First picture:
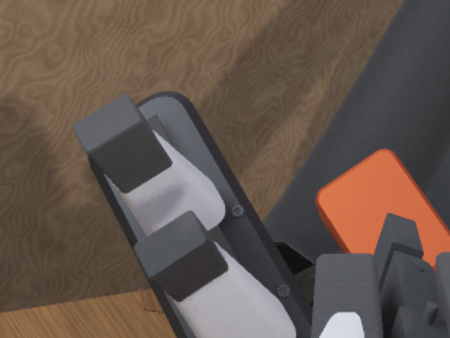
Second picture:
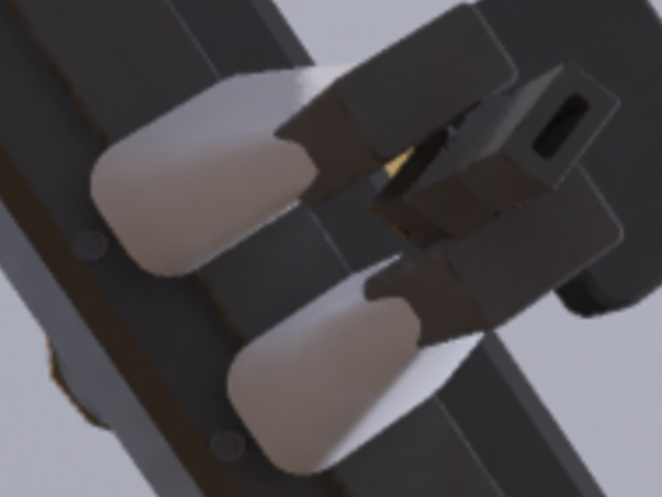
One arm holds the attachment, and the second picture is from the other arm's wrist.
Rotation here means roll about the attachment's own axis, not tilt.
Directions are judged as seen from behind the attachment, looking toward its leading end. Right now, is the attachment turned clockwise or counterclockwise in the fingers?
clockwise
